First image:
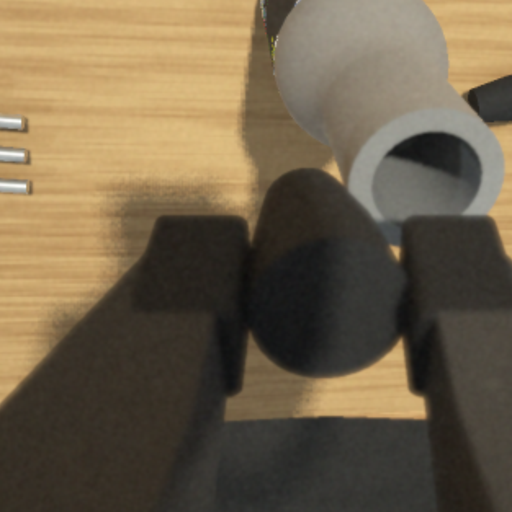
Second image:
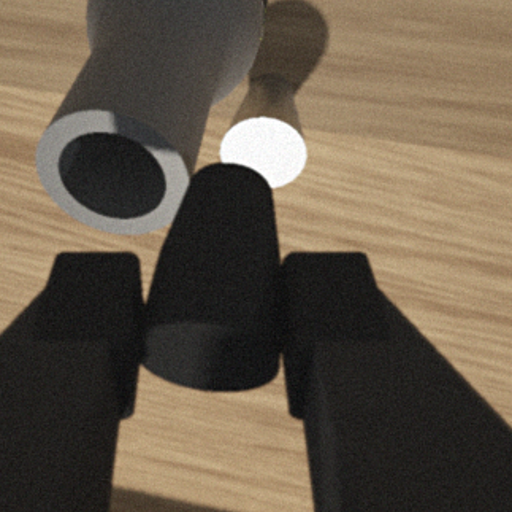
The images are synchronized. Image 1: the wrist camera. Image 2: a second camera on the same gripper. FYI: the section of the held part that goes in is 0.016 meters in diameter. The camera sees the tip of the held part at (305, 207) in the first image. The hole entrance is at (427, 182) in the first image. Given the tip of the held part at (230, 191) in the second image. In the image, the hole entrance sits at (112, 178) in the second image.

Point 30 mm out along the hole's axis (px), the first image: (504, 319)
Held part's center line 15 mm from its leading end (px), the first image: (318, 258)
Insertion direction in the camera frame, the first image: [-0.13, -0.49, 0.86]
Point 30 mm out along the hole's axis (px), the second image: (44, 343)
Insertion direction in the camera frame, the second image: [0.13, -0.69, 0.71]
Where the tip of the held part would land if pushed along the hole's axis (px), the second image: (232, 181)
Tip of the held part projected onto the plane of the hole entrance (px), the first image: (304, 199)
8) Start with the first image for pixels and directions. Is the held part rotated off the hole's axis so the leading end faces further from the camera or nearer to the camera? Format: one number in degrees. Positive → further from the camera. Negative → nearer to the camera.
7
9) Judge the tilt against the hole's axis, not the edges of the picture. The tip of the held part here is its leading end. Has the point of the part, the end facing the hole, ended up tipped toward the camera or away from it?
Away from it
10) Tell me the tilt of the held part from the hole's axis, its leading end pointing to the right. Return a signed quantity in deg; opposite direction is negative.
-2
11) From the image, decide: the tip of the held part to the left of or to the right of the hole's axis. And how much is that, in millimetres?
17.5 mm left
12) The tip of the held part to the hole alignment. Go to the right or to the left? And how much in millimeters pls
17.5 mm right
